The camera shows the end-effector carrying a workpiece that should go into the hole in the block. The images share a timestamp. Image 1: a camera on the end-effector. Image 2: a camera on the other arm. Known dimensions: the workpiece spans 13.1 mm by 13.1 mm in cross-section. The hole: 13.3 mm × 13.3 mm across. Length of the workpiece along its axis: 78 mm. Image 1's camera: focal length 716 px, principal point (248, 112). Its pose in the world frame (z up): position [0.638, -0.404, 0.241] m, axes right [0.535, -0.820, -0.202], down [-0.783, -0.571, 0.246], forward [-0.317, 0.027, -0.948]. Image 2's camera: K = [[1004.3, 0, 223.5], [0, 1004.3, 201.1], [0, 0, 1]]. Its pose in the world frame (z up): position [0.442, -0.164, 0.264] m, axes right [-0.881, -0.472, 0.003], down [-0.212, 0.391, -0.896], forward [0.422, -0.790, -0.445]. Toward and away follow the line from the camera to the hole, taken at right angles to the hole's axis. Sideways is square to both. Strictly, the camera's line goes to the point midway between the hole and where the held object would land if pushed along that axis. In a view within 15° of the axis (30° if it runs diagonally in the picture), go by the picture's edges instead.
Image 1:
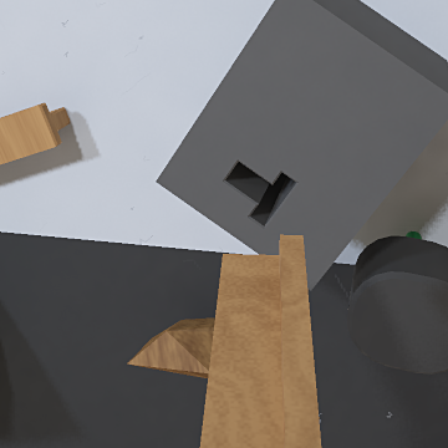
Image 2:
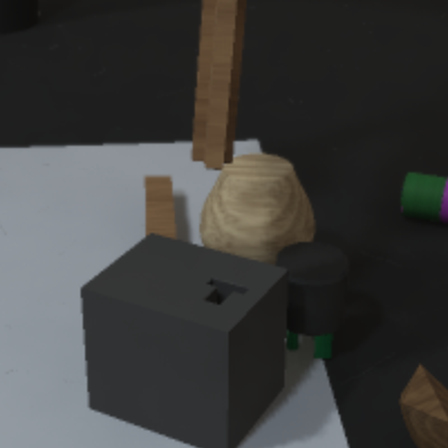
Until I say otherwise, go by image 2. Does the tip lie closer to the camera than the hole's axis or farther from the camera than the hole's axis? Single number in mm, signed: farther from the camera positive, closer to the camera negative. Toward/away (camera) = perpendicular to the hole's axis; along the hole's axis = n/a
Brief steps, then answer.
Image 2: tip at (212, 164), hole at (221, 292)
Image 1: tip at (262, 267), hole at (255, 188)
Let g be the gap along the axis, d the offset away from image 2's camera, and s the offset to the right in image 2
s ≈ -2.7 mm
In image 2 it looks 39.9 mm out along the axis: 0.85 g + 0.52 d = 39.9
In image 1 it looks 7.3 mm across the axis (right is positive): 0.92 d + 0.38 s = 7.3
Solving: g = 41.4 mm, d = 9.0 mm
So: +9.0

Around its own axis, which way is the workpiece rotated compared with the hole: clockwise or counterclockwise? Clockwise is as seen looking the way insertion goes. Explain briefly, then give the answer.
Across its tip, its midline runs from (194, 163) to (231, 166)
Matched to the hole, that would run from (196, 161) to (229, 168)
So it's rolled about 32° counterclockwise
So: counterclockwise

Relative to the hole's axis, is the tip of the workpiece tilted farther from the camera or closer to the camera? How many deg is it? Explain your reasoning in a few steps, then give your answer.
If it were straight, the workpiece would be seen about 66° from end-on
It's seen about 76° from end-on
Its rear end leans 76 - 66 = 10° farther from the camera, so its tip points closer to the camera
So: 10 deg closer

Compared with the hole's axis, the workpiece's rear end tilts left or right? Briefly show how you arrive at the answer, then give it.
Tip at (212, 164)
30 mm back along its center line: (220, 70)
If it were straight, that would be at (212, 74)
The difference has a component of 7.7 px right
At about 3.28 px/mm, that's 7.7 / 3.28 = 2.3 mm
Its rear end leans asin(2.3 / 30) = 4° that way, so its tip points left
So: right

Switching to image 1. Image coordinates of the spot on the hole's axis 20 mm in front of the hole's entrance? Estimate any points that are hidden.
(236, 223)

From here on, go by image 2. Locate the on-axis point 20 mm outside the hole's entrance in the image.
(221, 238)

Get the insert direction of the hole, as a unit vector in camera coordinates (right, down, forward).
[0.00, 0.90, 0.44]

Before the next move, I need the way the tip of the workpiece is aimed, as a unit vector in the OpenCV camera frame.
[-0.08, 0.96, 0.27]

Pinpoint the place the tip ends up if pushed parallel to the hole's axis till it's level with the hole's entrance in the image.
(213, 277)

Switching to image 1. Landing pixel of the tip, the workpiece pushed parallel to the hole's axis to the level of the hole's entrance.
(296, 183)

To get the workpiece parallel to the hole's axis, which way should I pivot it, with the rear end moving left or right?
left

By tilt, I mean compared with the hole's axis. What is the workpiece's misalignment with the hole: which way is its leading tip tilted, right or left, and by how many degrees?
Left, 11 degrees

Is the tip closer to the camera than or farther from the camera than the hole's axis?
closer

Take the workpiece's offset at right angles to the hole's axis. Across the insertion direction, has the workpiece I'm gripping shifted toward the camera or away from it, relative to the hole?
It has shifted toward the camera.

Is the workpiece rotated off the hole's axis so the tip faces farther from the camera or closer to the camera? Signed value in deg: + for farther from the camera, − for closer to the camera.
-1
